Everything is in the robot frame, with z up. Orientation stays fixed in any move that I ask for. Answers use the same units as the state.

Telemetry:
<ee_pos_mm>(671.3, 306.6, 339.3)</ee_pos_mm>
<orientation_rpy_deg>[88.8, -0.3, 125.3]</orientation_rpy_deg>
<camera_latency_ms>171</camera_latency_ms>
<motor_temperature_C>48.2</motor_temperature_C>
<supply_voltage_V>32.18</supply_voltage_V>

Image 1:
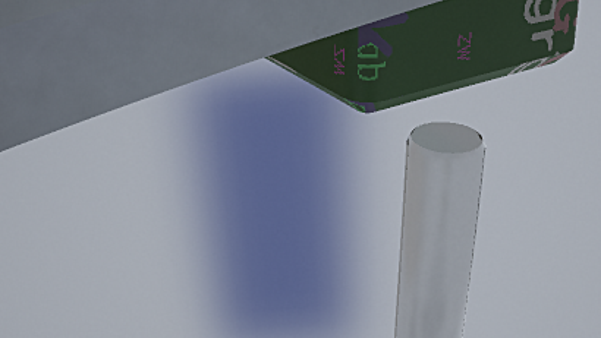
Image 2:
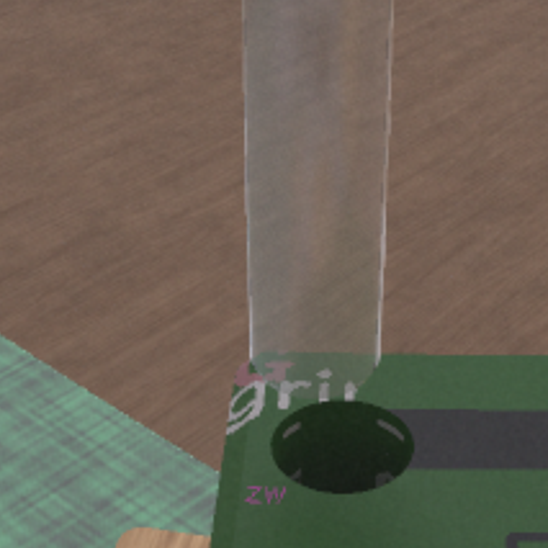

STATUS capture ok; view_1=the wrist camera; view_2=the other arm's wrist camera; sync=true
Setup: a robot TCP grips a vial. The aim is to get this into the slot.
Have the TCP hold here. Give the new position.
(671.3, 306.6, 339.3)
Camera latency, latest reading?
171 ms
